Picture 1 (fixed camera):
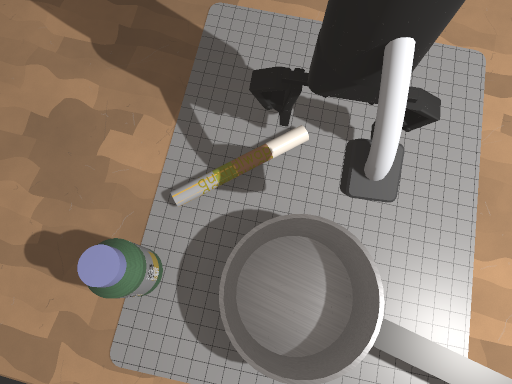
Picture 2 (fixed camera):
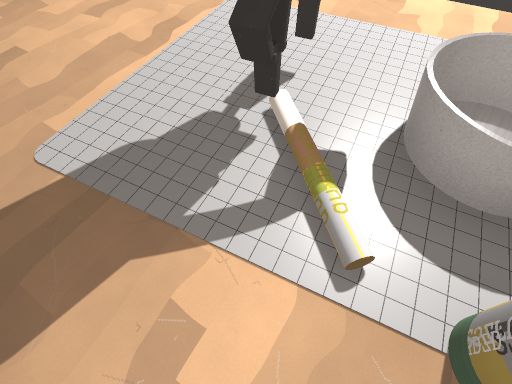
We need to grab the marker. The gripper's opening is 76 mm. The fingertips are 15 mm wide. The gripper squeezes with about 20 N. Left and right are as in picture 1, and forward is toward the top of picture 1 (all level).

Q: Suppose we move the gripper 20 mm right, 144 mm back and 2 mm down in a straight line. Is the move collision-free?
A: No
